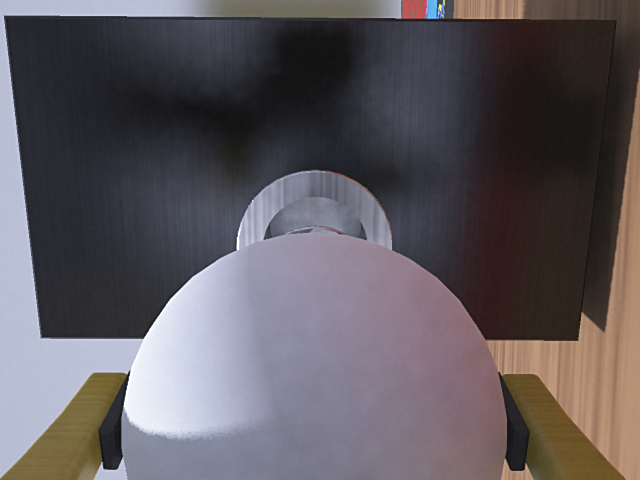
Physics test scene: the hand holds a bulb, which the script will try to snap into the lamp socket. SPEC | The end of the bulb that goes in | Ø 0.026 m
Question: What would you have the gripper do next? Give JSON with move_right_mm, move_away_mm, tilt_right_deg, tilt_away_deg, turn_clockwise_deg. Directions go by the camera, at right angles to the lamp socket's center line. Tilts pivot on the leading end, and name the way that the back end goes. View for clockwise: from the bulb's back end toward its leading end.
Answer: {"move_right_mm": 0.0, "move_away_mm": -0.1, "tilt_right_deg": 0, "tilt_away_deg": 0, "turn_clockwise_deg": 0}
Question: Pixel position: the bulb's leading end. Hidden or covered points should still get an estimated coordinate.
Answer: (315, 280)
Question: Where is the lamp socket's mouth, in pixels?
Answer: (315, 248)
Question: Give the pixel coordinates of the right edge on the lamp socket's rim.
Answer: (367, 248)
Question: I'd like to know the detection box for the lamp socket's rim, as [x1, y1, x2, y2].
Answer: [263, 197, 367, 297]
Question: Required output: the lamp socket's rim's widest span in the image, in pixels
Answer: 105
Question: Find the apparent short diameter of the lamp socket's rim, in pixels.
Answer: 100
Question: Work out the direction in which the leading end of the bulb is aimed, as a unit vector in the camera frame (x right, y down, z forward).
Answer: [-0.01, -0.26, 0.96]
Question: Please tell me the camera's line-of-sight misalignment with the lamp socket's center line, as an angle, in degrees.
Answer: 16
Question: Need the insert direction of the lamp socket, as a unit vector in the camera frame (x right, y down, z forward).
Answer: [-0.01, -0.26, 0.97]
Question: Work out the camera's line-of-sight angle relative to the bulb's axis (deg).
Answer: 19
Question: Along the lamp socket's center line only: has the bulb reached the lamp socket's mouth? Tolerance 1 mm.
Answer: no
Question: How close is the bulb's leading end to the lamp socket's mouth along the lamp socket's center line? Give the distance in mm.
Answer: 25.1 mm
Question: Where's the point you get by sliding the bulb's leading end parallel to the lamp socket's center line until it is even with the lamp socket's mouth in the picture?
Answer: (315, 248)
